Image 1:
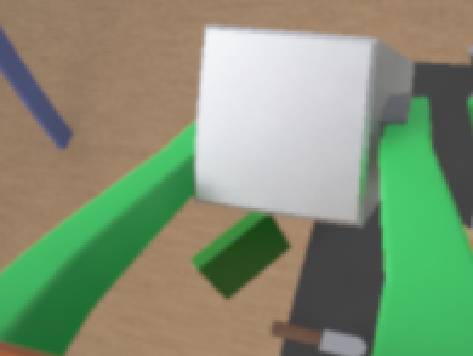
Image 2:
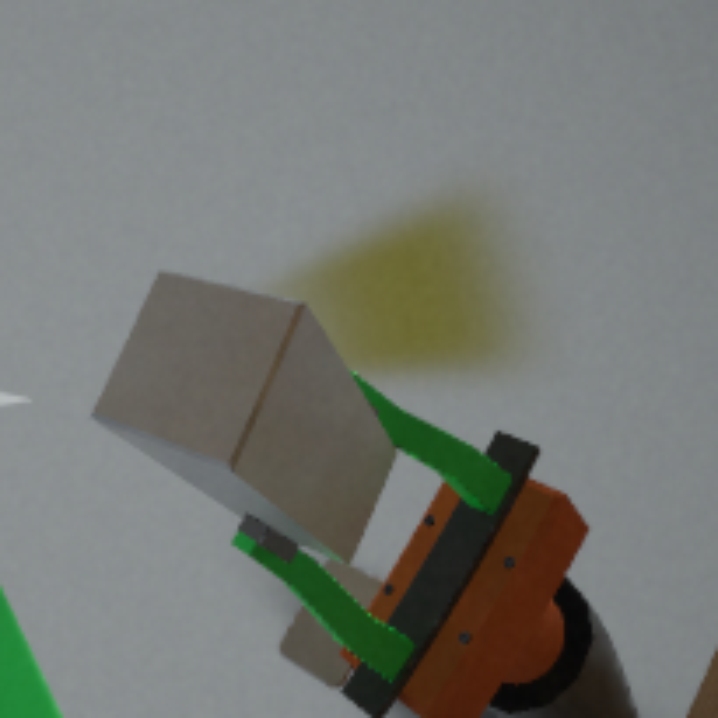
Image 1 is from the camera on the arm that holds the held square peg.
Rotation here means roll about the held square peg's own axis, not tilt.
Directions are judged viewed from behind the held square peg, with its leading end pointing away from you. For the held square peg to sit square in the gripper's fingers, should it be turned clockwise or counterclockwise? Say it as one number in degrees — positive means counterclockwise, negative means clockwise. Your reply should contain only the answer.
8

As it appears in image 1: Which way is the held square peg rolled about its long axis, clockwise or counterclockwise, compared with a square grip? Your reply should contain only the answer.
clockwise

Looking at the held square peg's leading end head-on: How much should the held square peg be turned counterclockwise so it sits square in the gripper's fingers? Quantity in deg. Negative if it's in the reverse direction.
-8
